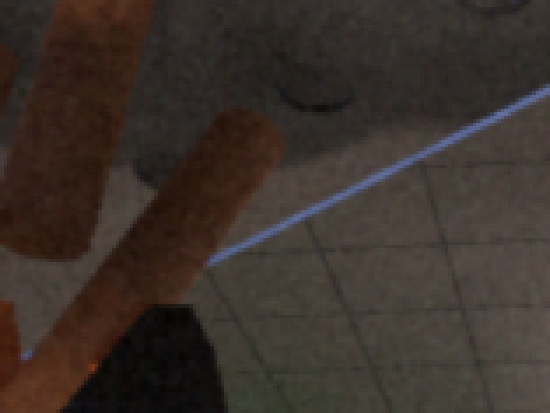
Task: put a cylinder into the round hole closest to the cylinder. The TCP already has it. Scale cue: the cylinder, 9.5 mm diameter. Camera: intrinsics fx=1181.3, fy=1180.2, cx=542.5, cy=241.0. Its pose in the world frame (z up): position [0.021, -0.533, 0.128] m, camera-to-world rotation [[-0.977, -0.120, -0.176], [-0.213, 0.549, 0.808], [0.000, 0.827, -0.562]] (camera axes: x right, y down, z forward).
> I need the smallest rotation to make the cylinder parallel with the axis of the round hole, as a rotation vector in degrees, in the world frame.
[-7, -18, 0]
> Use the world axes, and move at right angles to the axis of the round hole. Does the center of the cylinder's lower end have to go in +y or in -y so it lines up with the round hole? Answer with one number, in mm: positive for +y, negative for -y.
-2.5
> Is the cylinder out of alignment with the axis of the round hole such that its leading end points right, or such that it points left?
Right
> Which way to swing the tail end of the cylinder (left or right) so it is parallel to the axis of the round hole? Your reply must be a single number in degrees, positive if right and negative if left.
19
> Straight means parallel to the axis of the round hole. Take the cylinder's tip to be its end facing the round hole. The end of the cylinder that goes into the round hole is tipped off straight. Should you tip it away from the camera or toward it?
toward
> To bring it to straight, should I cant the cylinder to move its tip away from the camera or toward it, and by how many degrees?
Tip toward the camera, 6°
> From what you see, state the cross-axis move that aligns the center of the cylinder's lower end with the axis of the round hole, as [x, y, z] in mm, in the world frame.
[-7.2, -2.5, 0.0]
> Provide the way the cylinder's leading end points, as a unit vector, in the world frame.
[-0.32, 0.12, -0.94]
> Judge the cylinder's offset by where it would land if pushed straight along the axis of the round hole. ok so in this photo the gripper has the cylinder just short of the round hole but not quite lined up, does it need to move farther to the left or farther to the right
farther to the right
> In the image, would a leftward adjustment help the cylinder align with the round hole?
No
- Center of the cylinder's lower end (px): (250, 135)
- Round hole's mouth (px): (314, 88)
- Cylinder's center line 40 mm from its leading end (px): (77, 370)
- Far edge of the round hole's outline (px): (310, 112)
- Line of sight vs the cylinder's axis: 49°
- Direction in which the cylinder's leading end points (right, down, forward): [0.28, -0.67, 0.68]
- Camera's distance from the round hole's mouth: 15.8 cm
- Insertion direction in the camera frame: [0.00, -0.83, 0.56]
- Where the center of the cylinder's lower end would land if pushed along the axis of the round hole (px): (257, 93)
